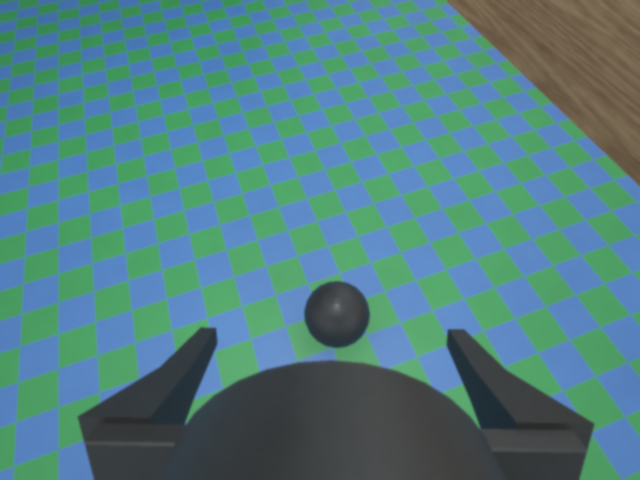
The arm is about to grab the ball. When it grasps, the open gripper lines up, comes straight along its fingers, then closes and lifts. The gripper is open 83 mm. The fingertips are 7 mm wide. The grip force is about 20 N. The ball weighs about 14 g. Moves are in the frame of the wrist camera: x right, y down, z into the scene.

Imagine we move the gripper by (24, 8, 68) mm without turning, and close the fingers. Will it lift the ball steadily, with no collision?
Yes.
